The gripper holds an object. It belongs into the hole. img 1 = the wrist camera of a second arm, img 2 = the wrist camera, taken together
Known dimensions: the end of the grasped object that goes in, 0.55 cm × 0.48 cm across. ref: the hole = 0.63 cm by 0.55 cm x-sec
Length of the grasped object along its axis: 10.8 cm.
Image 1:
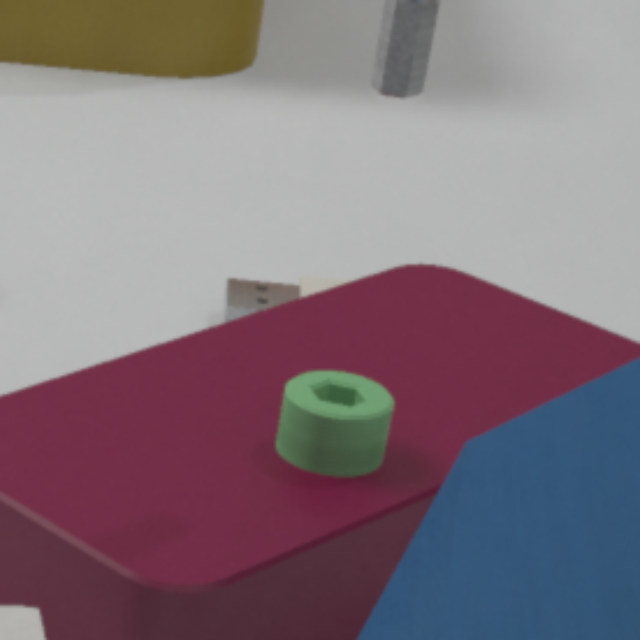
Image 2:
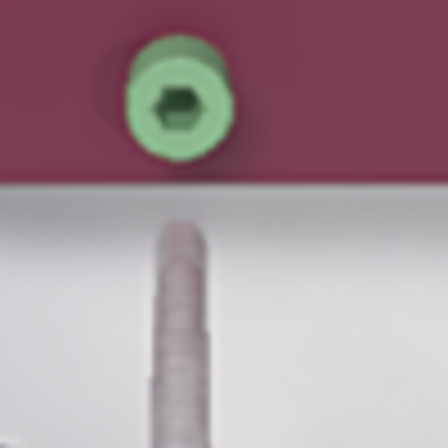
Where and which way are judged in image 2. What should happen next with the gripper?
It's lined up and straight, so push it straight in.
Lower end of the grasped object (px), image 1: (395,91)
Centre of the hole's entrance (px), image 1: (339,392)
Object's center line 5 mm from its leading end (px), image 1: (404,44)
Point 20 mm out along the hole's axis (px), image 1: (370,228)
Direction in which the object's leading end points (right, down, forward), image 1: [-0.05, 0.86, 0.51]
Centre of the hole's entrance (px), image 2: (179,110)
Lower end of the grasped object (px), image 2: (181,242)
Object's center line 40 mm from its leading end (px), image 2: (180,442)
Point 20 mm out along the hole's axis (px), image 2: (179,181)
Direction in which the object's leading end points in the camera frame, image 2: [0.00, -0.60, 0.80]
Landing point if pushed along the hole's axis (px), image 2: (181,110)
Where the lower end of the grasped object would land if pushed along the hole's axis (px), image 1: (340,392)
